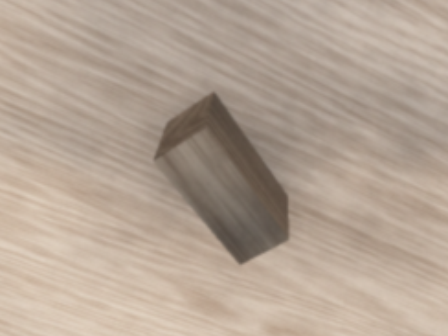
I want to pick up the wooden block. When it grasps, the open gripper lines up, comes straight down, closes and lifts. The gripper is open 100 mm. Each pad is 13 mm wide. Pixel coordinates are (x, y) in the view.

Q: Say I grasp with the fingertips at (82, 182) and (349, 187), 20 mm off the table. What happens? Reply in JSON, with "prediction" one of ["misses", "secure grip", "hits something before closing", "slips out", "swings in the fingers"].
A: {"prediction": "secure grip"}
